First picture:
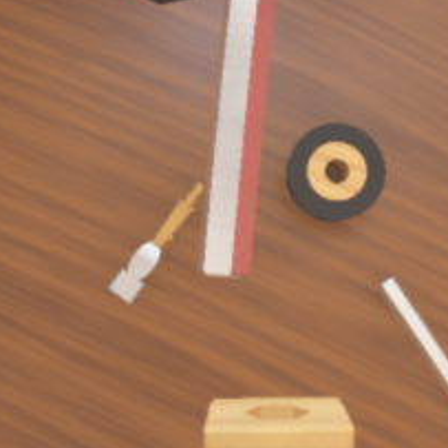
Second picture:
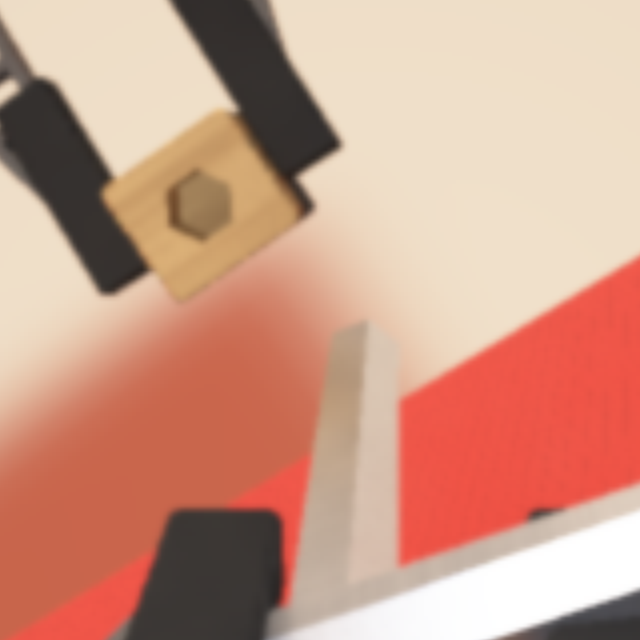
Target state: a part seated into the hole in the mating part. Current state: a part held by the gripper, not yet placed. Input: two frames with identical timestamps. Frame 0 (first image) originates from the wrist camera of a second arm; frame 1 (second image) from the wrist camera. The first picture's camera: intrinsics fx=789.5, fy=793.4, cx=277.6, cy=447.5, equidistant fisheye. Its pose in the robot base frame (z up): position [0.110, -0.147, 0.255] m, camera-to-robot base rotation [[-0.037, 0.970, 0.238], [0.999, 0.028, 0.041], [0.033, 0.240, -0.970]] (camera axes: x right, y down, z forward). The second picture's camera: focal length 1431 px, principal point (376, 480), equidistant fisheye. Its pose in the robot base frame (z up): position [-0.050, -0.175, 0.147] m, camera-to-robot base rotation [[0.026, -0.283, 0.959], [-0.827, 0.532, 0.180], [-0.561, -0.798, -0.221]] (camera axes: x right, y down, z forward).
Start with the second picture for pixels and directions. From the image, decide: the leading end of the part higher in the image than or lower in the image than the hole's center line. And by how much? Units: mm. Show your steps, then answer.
Tip at (362, 354), hole at (199, 206)
Gap along the axis ≈ 17.2 mm
Pushed straight in, it lands at (366, 335)
Its miss has a component of 130.6 px down in the image
Scale that way ≈ 7.79 px/mm
Offset = 130.6 / 7.79 = 16.8 mm
=> lower, 16.8 mm
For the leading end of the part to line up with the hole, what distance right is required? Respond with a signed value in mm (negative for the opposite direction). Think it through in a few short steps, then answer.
Tip at (362, 354), hole at (199, 206)
Gap along the axis ≈ 17.2 mm
Pushed straight in, it lands at (366, 335)
Its miss has a component of 165.9 px right
Scale that way ≈ 7.81 px/mm
Offset = 165.9 / 7.81 = 21.2 mm
=> -21.2
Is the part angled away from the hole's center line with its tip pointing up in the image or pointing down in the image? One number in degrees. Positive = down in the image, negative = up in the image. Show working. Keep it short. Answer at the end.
Tip at (362, 354)
50 mm back along its center line: (347, 535)
If it were straight, that would be at (347, 440)
The difference has a component of 97.2 px down in the image
At about 11.74 px/mm, that's 97.2 / 11.74 = 8.3 mm
Its rear end leans asin(8.3 / 50) = 10° that way, so its tip points up in the image
=> -10
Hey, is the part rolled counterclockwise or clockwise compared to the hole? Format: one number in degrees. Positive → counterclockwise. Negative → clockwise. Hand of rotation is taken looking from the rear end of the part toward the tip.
-13
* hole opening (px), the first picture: (277, 412)
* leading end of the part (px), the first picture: (223, 275)
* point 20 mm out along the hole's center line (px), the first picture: (276, 266)
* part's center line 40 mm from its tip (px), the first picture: (244, 49)
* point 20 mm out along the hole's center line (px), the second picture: (175, 212)
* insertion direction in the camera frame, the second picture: [0.02, -0.23, 0.97]
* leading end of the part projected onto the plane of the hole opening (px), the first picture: (224, 376)
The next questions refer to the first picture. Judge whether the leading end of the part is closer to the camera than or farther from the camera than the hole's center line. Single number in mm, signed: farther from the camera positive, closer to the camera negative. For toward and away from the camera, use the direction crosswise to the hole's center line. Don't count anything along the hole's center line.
25.8
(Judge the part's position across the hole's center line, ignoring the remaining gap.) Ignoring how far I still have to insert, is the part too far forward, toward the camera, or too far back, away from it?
It's too far back.
